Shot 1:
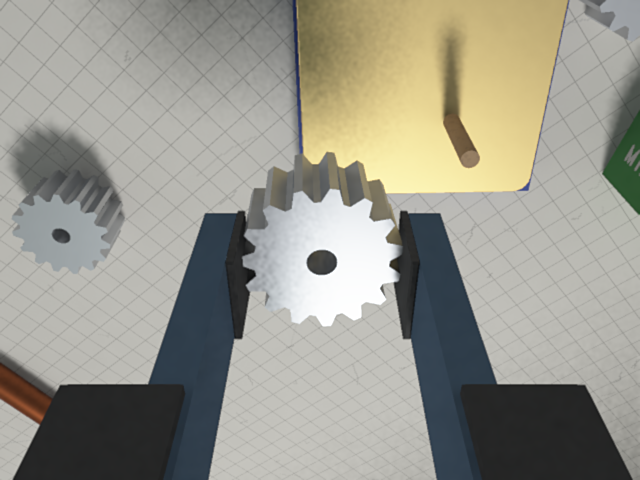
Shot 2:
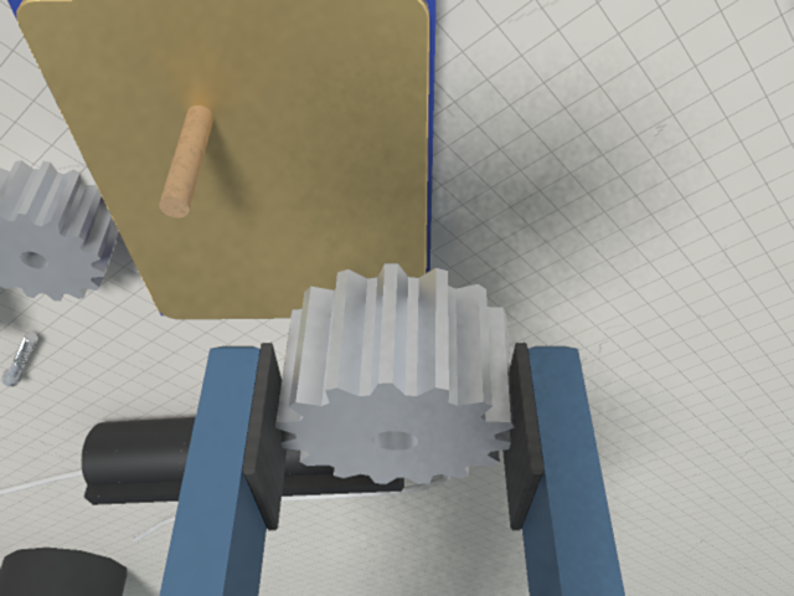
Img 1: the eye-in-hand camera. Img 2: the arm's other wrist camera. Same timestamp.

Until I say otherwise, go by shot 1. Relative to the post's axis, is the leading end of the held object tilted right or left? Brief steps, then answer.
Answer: Leading end at [319, 218]
10 mm back along its center line: [320, 241]
If it were straight, that would be at [319, 243]
The difference has a component of 2.0 px right
At about 4.59 px/mm, that's 2.0 / 4.59 = 0.4 mm
Its rear end leans asin(0.4 / 10) = 2° that way, so its leading end points left
=> left
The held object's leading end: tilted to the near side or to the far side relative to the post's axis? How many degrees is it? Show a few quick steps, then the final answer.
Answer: Leading end at [319, 218]
10 mm back along its center line: [320, 241]
If it were straight, that would be at [319, 243]
The difference has a component of 1.5 px to the near side
At about 3.91 px/mm, that's 1.5 / 3.91 = 0.4 mm
Its rear end leans asin(0.4 / 10) = 2° that way, so its leading end points to the far side
=> far side, 2 deg
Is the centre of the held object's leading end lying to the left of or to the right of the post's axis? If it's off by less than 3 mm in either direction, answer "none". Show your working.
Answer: Leading end at [319, 218], post at [470, 159]
Gap along the axis ≈ 28.2 mm
Pushed straight on, it lands at [320, 163]
Its miss has a component of 147.0 px left
Scale that way ≈ 3.73 px/mm
Offset = 147.0 / 3.73 = 39.4 mm
=> left
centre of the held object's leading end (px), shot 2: [399, 330]
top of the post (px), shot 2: [174, 207]
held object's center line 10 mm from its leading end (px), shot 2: [397, 388]
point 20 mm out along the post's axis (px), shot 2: [149, 294]
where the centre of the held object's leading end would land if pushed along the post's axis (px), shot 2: [399, 202]
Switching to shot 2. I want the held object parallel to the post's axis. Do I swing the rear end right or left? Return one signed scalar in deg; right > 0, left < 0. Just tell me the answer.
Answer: 1
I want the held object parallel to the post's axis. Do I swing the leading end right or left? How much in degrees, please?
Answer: left, 1 deg
